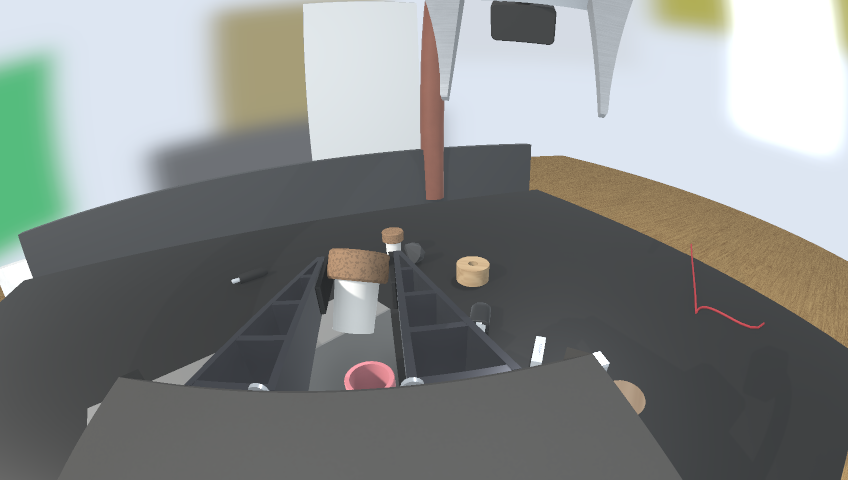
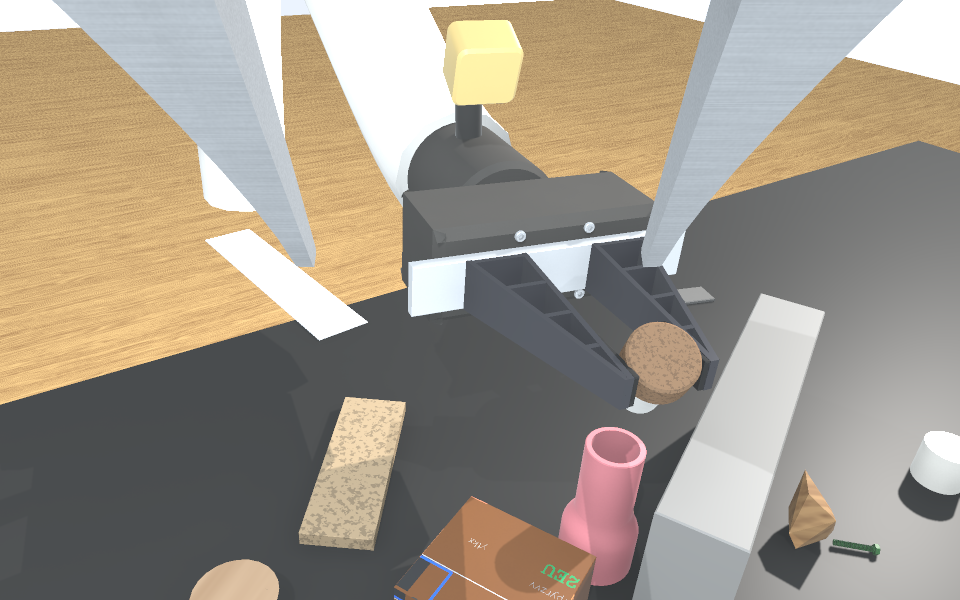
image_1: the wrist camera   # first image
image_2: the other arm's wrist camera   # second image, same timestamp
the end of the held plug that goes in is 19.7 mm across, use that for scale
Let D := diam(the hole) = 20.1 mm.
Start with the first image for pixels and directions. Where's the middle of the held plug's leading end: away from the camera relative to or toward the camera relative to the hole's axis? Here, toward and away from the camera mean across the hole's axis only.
away

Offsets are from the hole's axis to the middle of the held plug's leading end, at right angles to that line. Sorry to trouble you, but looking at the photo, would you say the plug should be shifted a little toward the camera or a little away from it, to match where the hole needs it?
toward

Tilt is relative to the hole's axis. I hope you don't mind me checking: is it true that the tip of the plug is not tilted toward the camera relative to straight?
No

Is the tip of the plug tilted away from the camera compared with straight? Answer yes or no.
no

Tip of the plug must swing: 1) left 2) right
2

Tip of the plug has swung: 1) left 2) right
1
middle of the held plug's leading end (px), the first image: (353, 330)
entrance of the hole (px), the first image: (369, 377)
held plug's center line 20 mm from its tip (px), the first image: (356, 285)
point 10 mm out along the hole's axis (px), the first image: (366, 363)
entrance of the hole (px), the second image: (615, 446)
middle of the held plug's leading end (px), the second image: (637, 391)
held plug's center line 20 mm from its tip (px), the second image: (652, 371)
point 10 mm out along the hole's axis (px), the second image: (619, 427)
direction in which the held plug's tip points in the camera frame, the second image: [-0.09, 0.46, 0.88]
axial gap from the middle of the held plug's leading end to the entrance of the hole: 29 mm
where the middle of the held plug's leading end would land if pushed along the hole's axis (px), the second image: (625, 447)
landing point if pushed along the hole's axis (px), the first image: (362, 375)

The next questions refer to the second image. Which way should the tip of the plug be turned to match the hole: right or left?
Right

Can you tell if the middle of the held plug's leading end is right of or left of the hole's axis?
right

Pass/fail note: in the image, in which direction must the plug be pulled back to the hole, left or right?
Left
